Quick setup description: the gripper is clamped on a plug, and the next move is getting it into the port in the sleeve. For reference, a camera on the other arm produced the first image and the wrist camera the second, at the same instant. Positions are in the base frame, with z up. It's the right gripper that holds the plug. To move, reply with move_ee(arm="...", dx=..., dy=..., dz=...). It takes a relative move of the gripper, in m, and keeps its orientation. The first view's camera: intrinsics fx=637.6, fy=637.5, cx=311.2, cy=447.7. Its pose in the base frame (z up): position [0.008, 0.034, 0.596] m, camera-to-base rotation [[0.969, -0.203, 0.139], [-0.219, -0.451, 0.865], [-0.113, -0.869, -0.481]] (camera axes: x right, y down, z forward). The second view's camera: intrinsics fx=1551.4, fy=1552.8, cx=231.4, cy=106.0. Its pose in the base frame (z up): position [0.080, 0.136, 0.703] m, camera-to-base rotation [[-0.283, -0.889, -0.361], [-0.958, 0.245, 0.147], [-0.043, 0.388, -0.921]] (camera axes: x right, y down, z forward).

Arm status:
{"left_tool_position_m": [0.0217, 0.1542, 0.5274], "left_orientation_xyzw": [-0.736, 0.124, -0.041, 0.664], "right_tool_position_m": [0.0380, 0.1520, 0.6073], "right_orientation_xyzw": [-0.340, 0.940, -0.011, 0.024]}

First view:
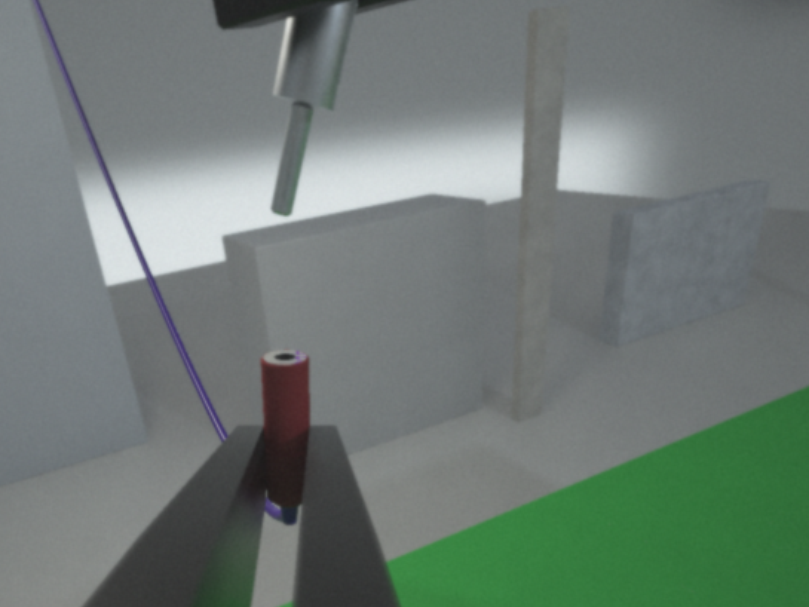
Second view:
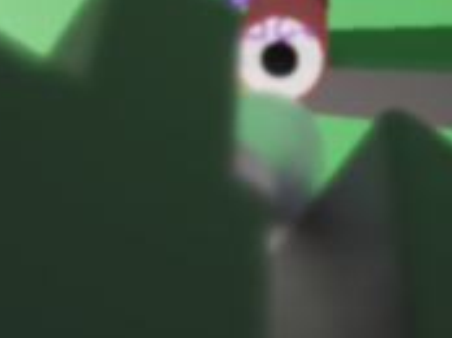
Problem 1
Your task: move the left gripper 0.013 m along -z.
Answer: move_ee(arm="left", dx=0.0000, dy=0.0000, dz=-0.0130)

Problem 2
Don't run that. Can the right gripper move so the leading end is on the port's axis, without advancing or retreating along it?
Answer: move_ee(arm="right", dx=0.0003, dy=0.0014, dz=0.0000)
